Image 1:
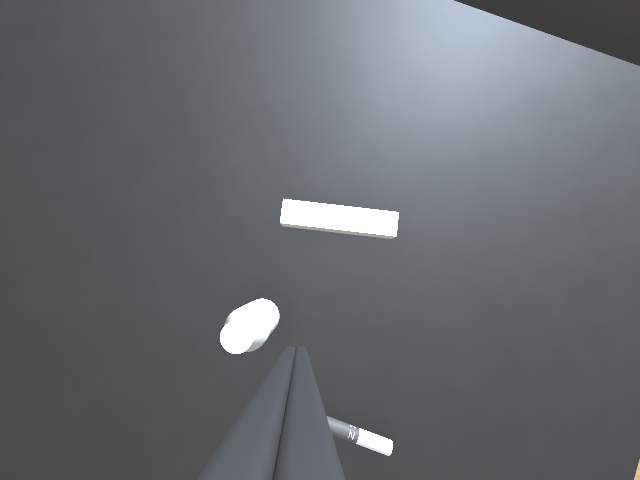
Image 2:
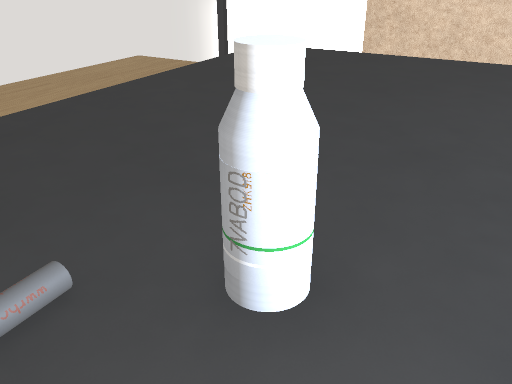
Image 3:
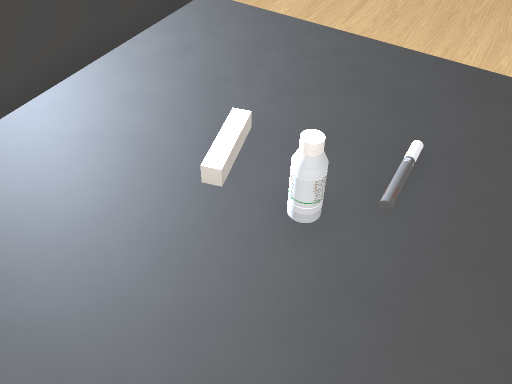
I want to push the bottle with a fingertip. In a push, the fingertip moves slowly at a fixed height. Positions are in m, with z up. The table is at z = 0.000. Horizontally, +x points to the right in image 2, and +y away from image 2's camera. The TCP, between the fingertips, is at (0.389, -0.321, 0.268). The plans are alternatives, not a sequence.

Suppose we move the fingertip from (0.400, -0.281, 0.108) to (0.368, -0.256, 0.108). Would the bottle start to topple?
Yes

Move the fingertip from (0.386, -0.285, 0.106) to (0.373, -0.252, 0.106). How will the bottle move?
It starts to tip over.
